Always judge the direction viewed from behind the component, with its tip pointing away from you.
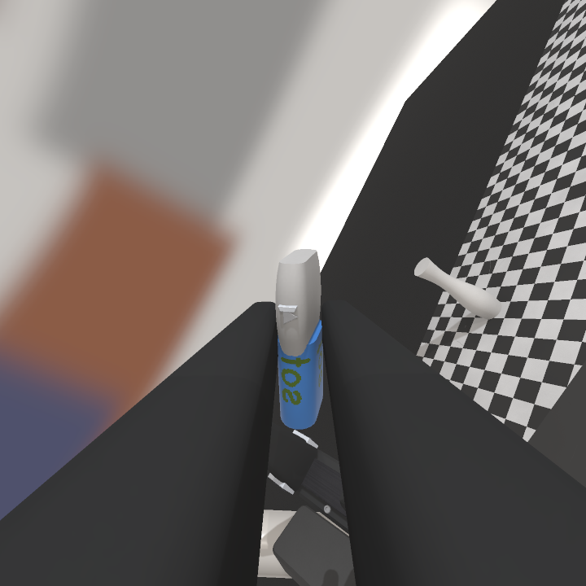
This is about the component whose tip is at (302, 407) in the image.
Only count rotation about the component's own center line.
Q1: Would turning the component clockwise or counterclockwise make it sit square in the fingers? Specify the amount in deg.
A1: 14.2 degrees counterclockwise
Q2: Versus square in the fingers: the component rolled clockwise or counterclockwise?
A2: clockwise
